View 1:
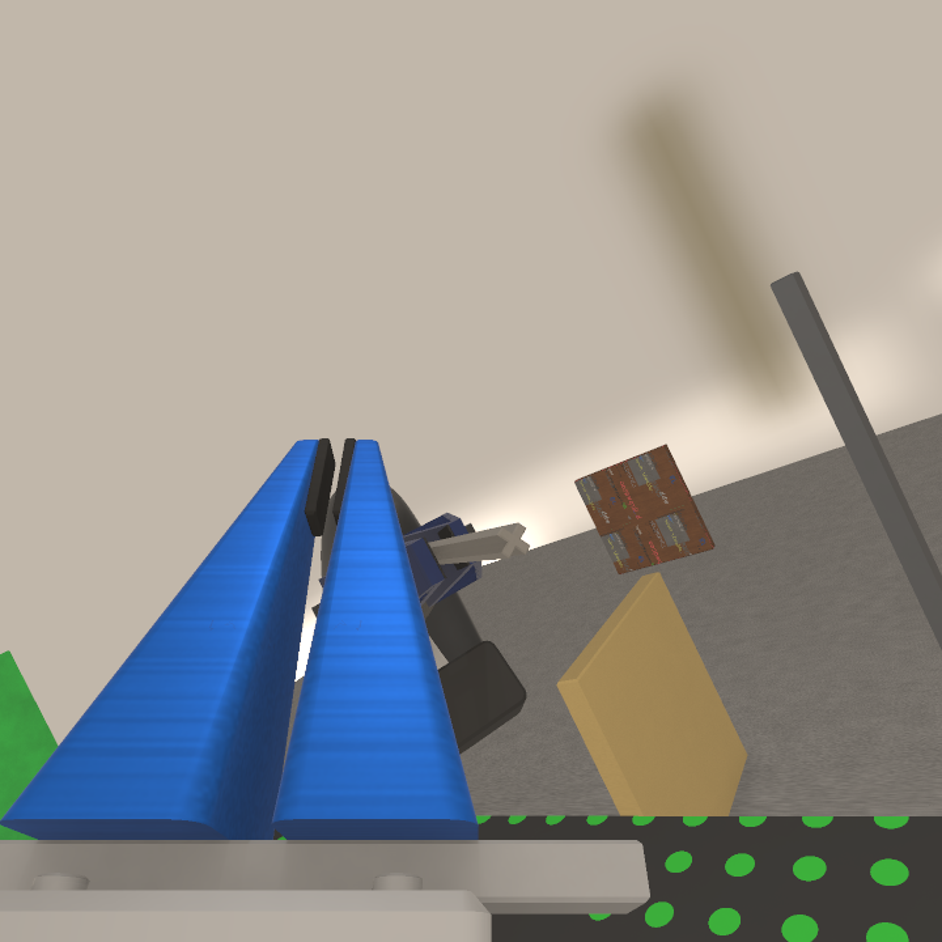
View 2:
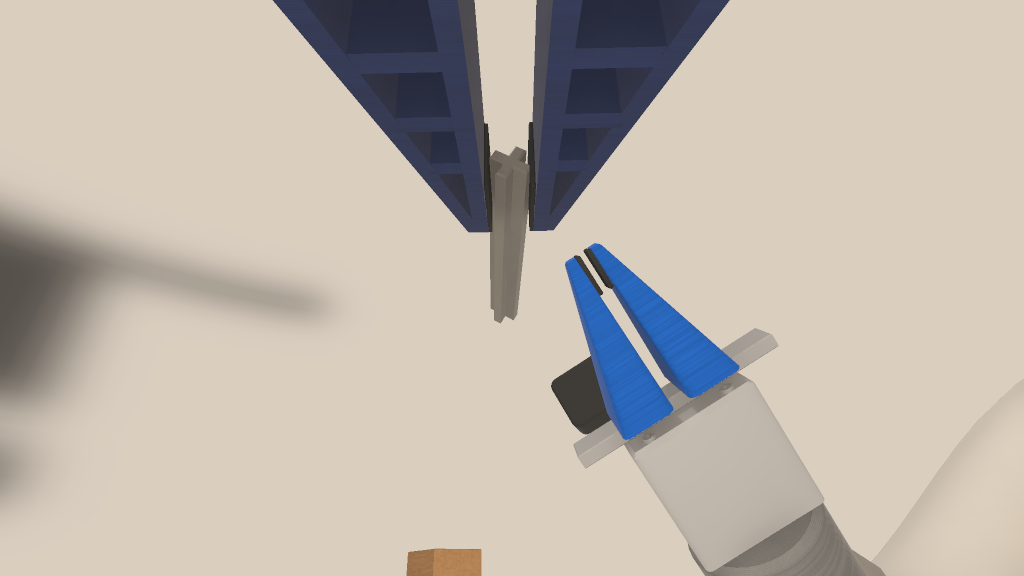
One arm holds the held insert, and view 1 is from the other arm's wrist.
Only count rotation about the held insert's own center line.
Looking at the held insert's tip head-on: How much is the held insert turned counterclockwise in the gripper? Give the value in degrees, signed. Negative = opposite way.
+30
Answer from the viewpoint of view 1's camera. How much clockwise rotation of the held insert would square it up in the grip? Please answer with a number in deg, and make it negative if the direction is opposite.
+30
